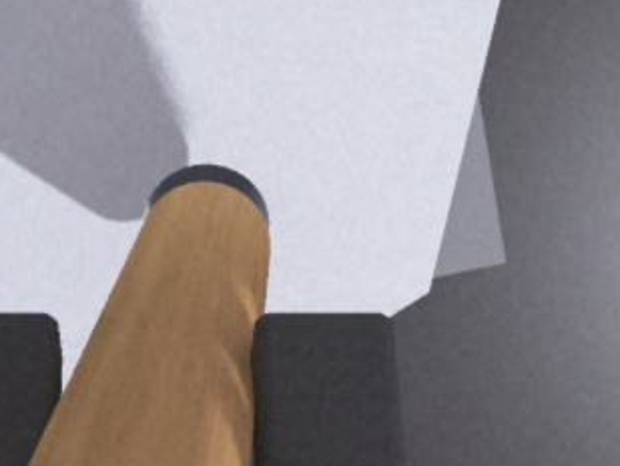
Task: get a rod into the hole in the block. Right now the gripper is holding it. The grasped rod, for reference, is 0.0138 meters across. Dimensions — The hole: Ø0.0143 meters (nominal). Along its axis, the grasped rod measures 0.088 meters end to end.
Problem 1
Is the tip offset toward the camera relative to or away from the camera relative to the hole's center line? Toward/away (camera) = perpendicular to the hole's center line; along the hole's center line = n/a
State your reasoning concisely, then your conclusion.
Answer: Tip at (205, 243), hole at (206, 224)
Gap along the axis ≈ 11.2 mm
Pushed straight in, it lands at (205, 211)
Its miss has a component of 13.0 px toward the camera
Scale that way ≈ 8.45 px/mm
Offset = 13.0 / 8.45 = 1.5 mm
Answer: toward

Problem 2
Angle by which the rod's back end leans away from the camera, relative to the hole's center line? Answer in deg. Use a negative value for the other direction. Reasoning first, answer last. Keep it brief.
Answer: If it were straight, the rod would be seen about 19° from end-on
It's seen about 15° from end-on
Its back end leans 19 - 15 = 4° toward the camera, so its tip points away from the camera
Answer: -4

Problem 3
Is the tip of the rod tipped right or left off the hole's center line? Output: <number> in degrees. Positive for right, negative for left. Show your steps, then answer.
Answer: Tip at (205, 243)
50 mm back along its center line: (159, 410)
If it were straight, that would be at (206, 463)
The difference has a component of 46.2 px left
At about 13.67 px/mm, that's 46.2 / 13.67 = 3.4 mm
Its back end leans asin(3.4 / 50) = 4° that way, so its tip points right
Answer: 4
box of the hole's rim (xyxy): [143, 164, 269, 283]
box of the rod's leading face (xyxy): [151, 190, 260, 296]
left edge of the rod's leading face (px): (151, 243)
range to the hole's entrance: 16.6 cm
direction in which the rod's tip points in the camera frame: [0.10, -0.26, 0.96]
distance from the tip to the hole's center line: 1.5 mm
